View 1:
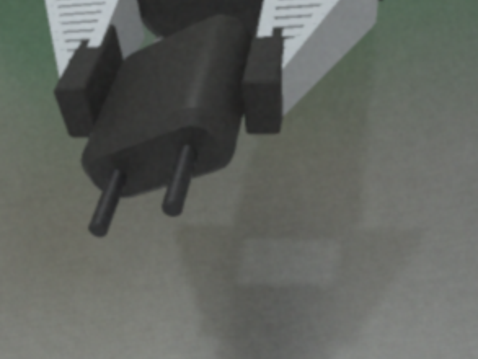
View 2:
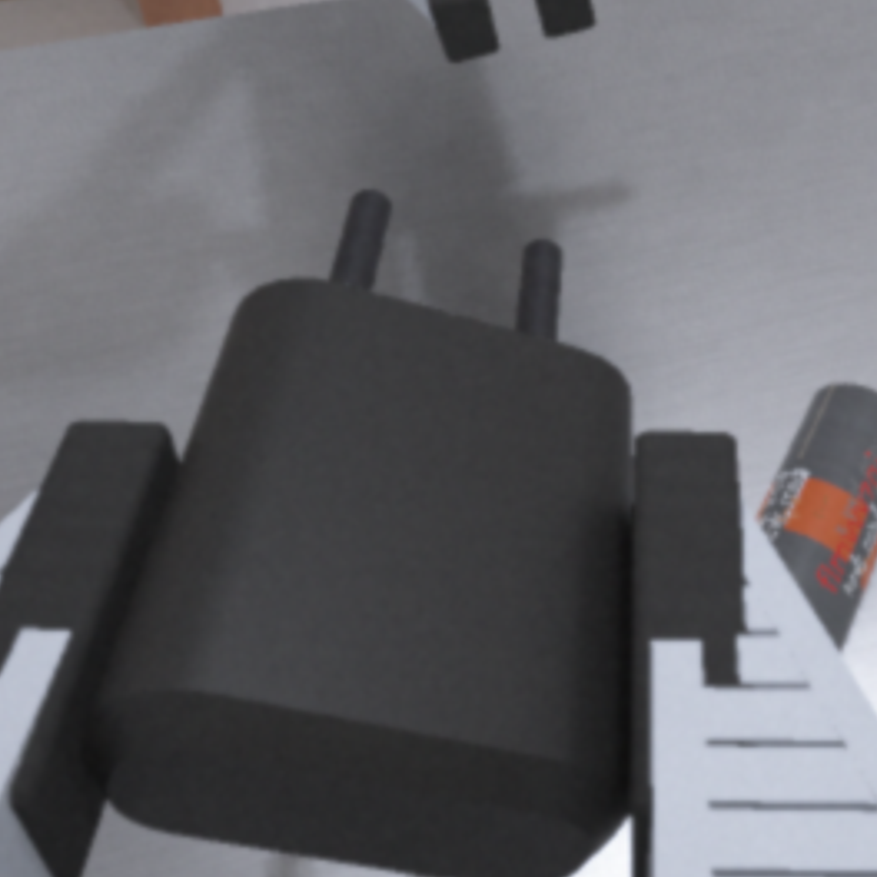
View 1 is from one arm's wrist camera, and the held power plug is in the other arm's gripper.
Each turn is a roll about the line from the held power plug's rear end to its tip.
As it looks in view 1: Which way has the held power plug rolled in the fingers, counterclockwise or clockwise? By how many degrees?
counterclockwise, 20°

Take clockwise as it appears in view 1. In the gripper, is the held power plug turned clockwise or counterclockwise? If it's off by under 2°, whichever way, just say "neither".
counterclockwise

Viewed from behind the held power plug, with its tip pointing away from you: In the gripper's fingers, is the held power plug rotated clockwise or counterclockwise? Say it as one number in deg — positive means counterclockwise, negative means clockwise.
-20

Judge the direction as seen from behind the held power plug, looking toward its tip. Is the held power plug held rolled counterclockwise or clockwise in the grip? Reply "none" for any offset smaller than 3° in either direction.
clockwise
